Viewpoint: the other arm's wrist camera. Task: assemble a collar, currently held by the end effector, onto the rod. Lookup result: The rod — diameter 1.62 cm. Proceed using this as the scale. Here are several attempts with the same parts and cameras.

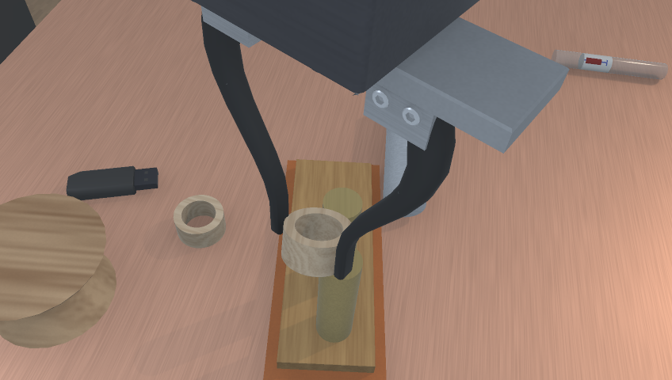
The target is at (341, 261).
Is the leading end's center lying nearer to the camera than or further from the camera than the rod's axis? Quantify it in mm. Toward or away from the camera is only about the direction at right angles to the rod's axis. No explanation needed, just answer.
nearer, 1.3 mm

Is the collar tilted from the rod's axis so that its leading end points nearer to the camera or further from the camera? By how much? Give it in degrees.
nearer, 20°

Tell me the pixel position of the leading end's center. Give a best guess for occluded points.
(315, 255)

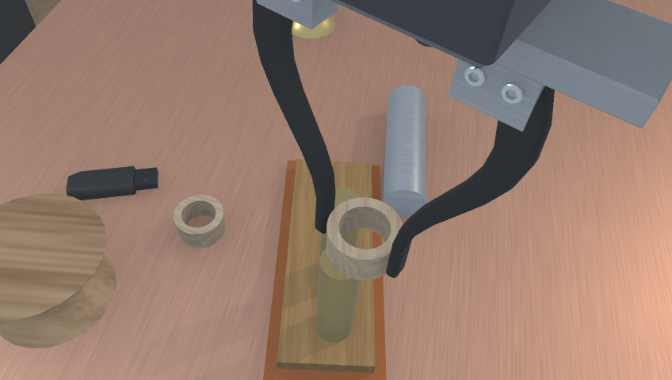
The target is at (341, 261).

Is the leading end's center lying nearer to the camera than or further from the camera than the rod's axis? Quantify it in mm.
nearer, 4.0 mm

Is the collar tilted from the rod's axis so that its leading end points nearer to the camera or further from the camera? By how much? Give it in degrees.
further, 1°

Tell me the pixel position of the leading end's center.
(362, 248)
